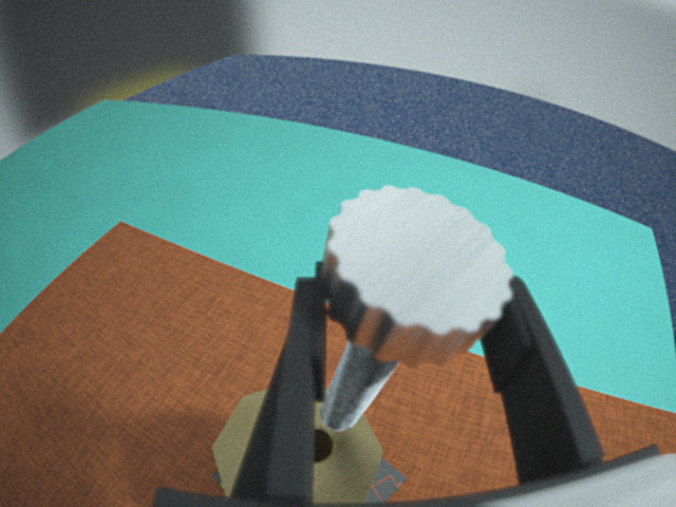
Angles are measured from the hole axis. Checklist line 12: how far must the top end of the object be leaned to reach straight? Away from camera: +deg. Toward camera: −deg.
6°

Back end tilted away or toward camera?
toward

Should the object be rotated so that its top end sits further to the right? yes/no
no

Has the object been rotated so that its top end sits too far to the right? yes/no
yes

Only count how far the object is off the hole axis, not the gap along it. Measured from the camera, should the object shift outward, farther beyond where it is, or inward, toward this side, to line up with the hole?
Inward

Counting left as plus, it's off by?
-11.6 mm

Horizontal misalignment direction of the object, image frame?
right
